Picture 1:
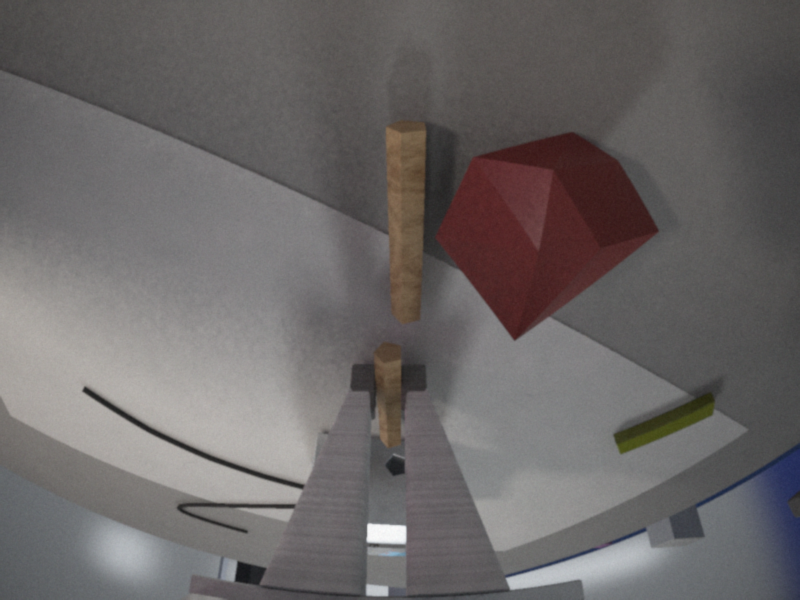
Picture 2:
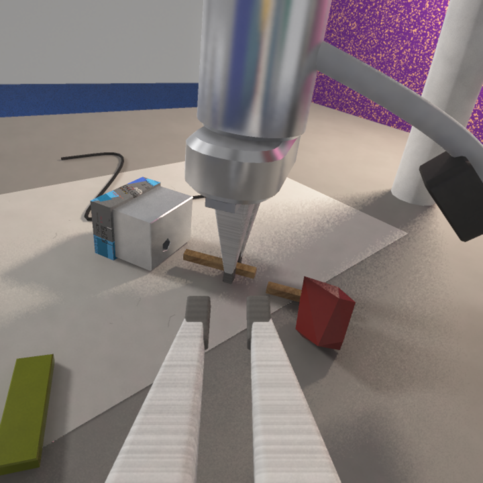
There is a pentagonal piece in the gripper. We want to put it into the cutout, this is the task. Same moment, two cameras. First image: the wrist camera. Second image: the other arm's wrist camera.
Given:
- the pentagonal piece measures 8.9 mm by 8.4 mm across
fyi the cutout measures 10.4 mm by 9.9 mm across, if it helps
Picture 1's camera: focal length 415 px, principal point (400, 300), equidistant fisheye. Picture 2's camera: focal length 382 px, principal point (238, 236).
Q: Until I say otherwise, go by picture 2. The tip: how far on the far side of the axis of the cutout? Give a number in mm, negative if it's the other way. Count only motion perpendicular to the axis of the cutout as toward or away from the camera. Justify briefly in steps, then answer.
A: Picture 2: tip at (185, 254), cutout at (166, 245)
Picture 1: tip at (391, 438), cutout at (397, 465)
Let g be the gap along the axis, d the offset away from picture 2's camera, and s the offset downward in picture 2
s ≈ 1.5 mm
In picture 2 it looks 15.9 mm out along the axis: 0.88 g + 0.48 d = 15.9
In picture 1 it looks -6.0 mm across the axis (right is positive): -0.94 d + 0.33 s = -6.0
Solving: g = 14.3 mm, d = 6.9 mm
Answer: +6.9
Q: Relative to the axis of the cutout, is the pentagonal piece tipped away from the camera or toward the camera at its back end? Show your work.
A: If it were straight, the pentagonal piece would be seen about 65° from end-on
It's seen about 72° from end-on
Its back end leans 72 - 65 = 7° away from the camera, so its tip points toward the camera
Answer: away
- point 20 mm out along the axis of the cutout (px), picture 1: (404, 445)
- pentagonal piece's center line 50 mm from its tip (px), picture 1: (389, 364)
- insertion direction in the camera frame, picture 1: [-0.16, 0.72, 0.67]
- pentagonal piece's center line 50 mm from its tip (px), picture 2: (247, 271)
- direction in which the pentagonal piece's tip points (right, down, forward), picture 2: [-0.95, -0.24, 0.19]
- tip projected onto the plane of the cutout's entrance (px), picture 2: (169, 248)
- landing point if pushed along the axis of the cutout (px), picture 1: (387, 453)
